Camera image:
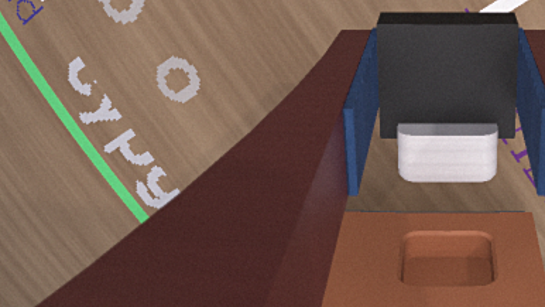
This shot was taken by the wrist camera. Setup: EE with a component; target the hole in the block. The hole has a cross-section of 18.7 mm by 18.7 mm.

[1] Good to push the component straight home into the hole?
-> Yes. It's lined up and straight, so push it straight in.
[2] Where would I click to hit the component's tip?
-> (447, 160)
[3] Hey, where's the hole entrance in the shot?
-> (447, 257)
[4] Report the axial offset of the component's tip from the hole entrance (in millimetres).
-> 22.9
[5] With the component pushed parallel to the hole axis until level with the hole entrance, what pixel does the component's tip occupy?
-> (447, 257)
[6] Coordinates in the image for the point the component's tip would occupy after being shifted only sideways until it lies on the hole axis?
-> (447, 160)
